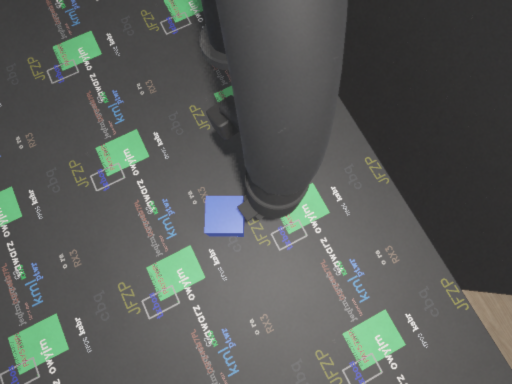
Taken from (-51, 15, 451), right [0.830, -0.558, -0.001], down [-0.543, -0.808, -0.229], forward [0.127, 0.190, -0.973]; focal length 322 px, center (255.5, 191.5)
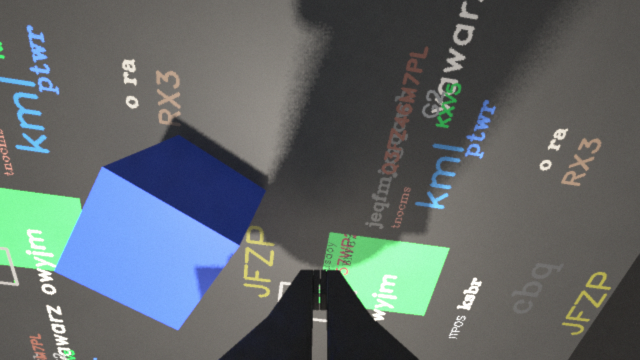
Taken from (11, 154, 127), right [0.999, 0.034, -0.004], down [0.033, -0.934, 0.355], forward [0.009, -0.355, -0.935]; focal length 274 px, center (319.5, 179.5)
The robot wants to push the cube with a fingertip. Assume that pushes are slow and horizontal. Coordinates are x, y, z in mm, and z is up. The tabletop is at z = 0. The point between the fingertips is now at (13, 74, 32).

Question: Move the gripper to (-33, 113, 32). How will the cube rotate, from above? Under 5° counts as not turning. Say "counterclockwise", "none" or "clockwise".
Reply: counterclockwise
